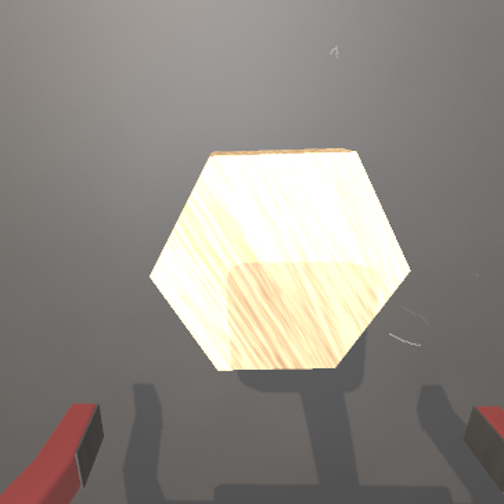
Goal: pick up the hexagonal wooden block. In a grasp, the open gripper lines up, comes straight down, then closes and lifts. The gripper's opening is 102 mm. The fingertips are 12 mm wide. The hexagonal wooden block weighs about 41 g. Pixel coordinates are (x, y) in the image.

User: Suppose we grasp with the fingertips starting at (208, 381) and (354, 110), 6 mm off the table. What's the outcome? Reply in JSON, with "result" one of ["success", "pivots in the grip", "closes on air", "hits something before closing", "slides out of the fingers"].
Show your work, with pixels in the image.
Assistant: Way in: clear.
The fingers overlap it by 10 mm from their tips.
Width at the pads: 80 mm
Once gripped, the pads press on it head-on.
Weight: about 41 g
Center of mass: (276, 265), 2 mm horizontally from the middle of where it's gripped
The pads can hold that.
Answer: {"result": "success"}
